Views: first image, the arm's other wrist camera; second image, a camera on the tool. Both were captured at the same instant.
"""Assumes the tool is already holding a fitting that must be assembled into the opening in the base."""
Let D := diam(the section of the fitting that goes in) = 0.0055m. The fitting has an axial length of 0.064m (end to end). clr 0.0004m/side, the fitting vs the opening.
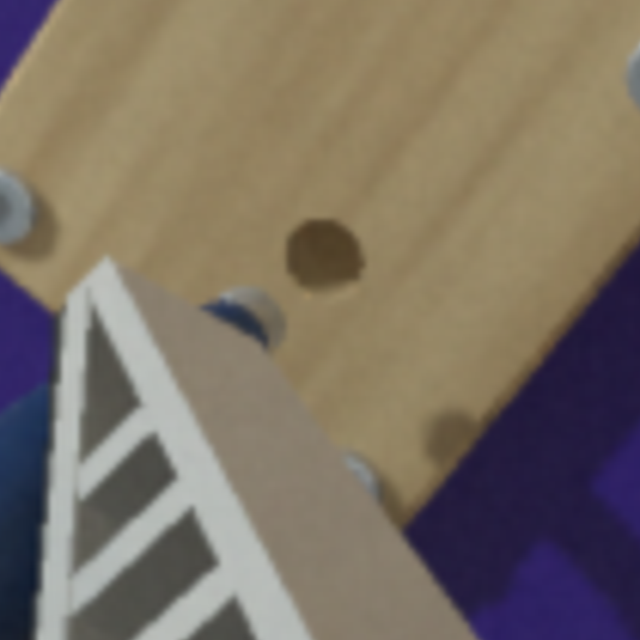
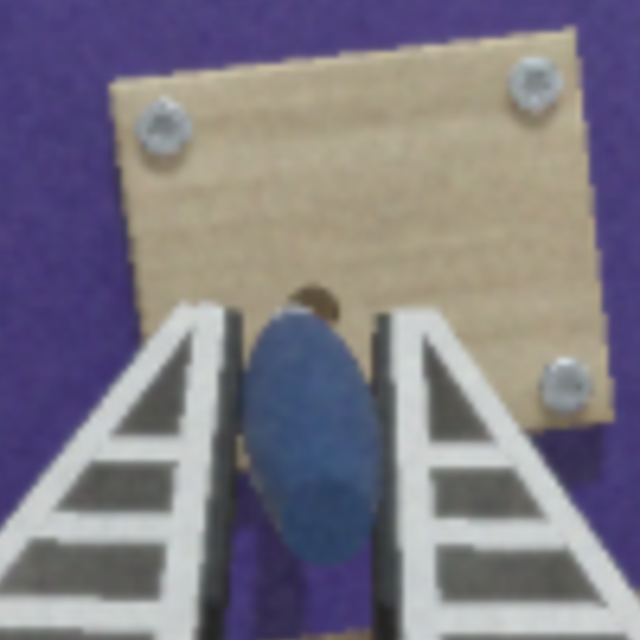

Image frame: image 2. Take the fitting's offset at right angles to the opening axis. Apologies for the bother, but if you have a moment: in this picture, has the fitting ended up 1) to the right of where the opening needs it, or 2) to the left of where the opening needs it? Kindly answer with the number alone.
2
